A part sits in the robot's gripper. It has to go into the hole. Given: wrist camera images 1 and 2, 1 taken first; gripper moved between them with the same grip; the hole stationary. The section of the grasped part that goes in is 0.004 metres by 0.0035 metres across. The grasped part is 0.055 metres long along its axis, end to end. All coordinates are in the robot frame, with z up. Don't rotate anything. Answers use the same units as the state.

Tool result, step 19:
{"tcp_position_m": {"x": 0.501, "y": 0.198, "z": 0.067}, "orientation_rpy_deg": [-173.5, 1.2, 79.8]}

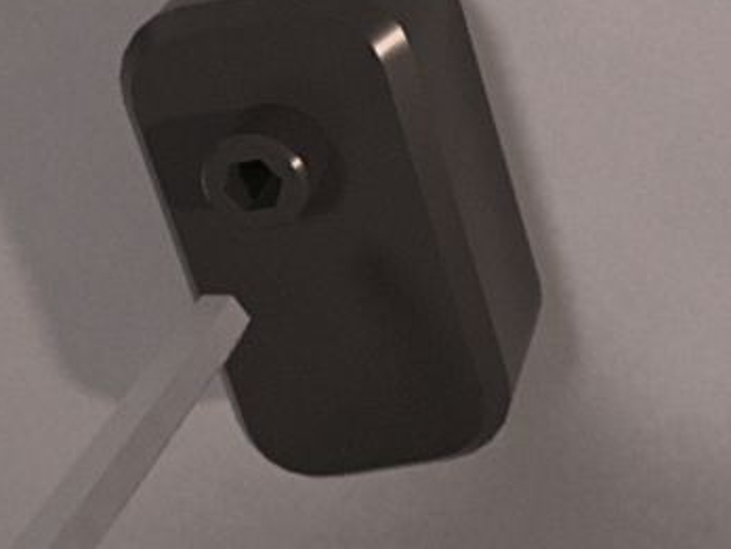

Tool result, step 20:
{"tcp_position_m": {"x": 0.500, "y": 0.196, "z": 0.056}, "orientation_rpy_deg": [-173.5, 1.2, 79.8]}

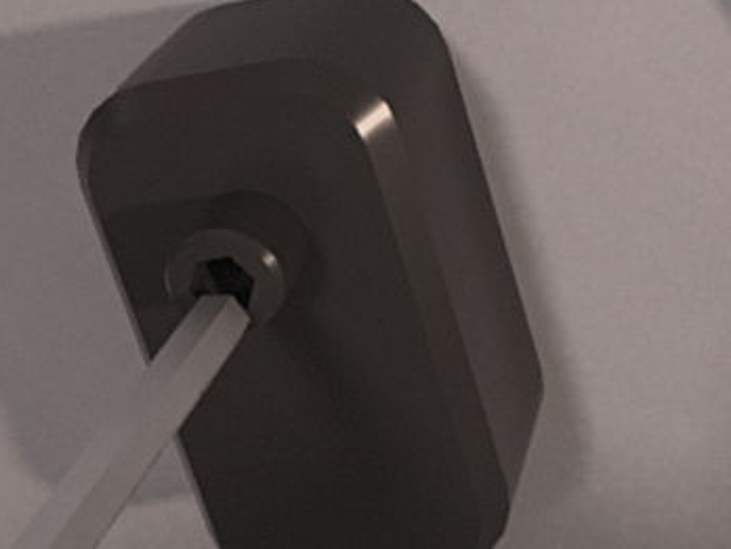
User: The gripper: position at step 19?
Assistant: {"x": 0.501, "y": 0.198, "z": 0.067}
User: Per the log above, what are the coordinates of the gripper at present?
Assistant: {"x": 0.500, "y": 0.196, "z": 0.056}
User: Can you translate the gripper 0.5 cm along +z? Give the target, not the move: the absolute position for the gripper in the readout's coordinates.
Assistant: {"x": 0.500, "y": 0.196, "z": 0.061}
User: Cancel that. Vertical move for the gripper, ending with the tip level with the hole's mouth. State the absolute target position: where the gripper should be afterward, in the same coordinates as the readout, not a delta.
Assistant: {"x": 0.500, "y": 0.196, "z": 0.056}
